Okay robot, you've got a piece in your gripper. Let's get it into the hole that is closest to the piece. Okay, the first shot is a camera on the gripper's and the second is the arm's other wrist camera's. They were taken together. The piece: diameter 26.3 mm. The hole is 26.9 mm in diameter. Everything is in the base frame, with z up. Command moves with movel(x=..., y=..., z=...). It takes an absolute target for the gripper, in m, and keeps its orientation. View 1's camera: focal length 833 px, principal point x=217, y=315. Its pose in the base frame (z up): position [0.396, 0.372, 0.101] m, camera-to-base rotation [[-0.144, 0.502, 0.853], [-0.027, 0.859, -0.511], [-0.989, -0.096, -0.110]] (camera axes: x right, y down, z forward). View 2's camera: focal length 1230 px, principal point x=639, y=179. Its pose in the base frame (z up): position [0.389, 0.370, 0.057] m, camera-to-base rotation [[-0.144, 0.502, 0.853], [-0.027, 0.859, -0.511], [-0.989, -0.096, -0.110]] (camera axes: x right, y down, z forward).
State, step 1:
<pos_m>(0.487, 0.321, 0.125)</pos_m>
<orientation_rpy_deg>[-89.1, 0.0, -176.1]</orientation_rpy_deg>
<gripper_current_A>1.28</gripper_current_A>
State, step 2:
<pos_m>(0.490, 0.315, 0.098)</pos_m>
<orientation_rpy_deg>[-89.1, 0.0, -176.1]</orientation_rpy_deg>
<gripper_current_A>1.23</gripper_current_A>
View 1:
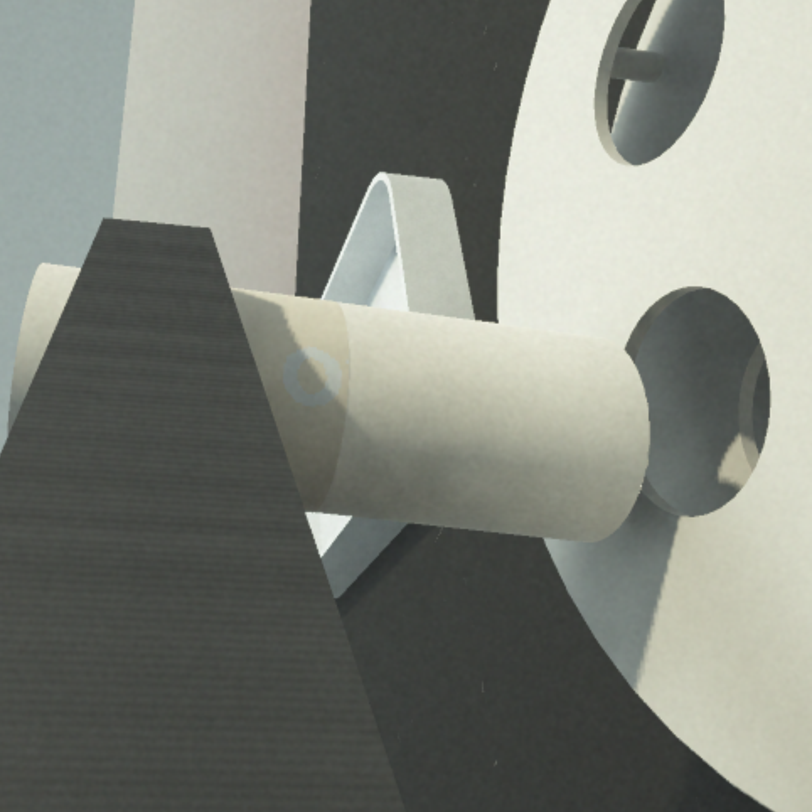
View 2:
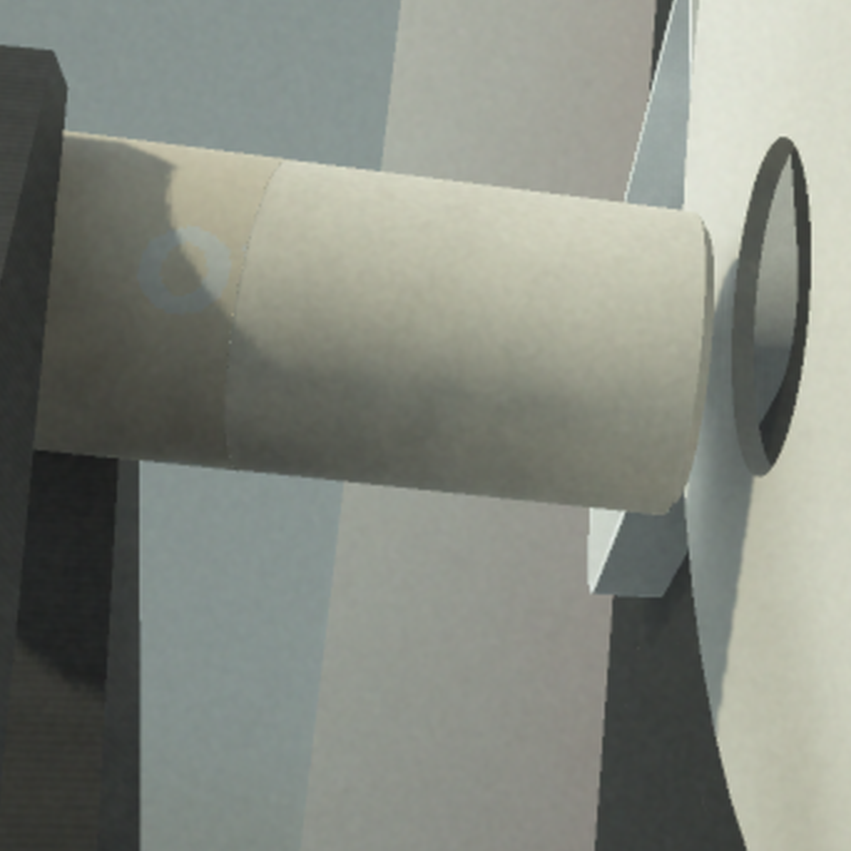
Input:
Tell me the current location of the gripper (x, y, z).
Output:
(0.490, 0.315, 0.098)
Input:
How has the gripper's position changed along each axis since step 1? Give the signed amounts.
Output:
(0.003, -0.006, -0.027)
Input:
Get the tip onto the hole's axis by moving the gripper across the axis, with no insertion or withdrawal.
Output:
movel(x=0.478, y=0.315, z=0.098)
